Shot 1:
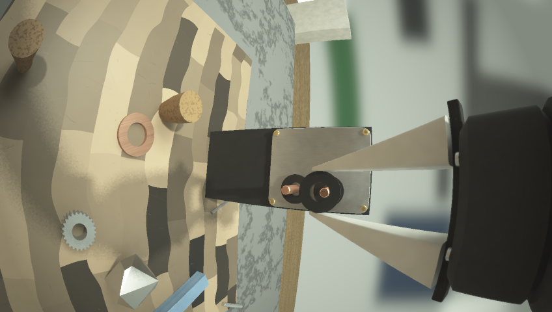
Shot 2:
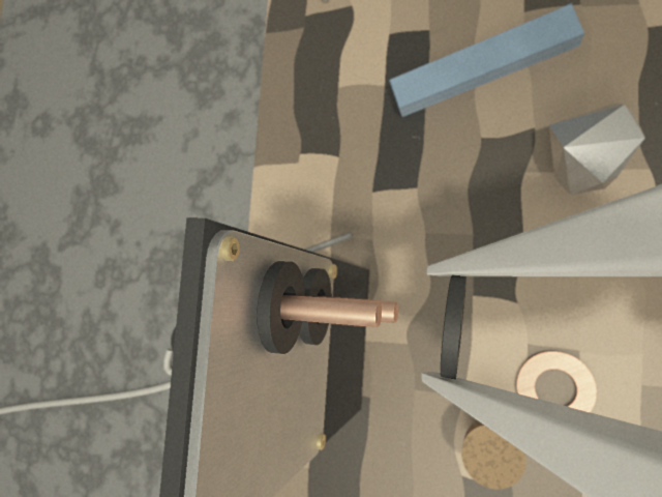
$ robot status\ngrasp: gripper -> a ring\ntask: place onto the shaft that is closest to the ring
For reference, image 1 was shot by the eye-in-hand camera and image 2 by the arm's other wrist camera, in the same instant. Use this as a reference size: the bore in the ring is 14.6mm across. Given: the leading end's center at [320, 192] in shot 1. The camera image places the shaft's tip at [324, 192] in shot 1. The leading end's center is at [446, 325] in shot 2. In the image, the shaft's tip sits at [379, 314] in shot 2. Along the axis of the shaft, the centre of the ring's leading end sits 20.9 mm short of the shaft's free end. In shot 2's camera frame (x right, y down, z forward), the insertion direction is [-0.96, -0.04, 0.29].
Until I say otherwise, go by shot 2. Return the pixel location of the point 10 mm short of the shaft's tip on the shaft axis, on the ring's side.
[411, 317]
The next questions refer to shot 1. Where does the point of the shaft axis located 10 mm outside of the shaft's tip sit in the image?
[322, 193]
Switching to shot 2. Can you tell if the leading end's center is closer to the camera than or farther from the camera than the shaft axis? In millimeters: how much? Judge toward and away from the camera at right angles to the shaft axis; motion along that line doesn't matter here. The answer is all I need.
0 mm
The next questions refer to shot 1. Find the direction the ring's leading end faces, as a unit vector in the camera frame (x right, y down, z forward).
[0.38, 0.17, 0.91]
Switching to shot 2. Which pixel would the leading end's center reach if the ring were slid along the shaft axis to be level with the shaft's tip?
[379, 319]
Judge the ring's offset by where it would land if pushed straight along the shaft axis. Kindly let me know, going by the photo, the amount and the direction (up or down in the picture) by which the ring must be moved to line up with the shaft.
Up, 2 mm
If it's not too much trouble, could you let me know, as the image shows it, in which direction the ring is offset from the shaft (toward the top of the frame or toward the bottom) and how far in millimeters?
Toward the bottom of the frame, 2 mm
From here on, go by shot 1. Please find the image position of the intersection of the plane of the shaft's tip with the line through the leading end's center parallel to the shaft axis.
[323, 190]
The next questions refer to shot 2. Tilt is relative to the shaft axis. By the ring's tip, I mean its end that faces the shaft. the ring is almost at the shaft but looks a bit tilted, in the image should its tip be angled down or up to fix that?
its tip should be angled down.
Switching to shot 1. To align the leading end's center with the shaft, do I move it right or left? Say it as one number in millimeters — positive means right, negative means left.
0
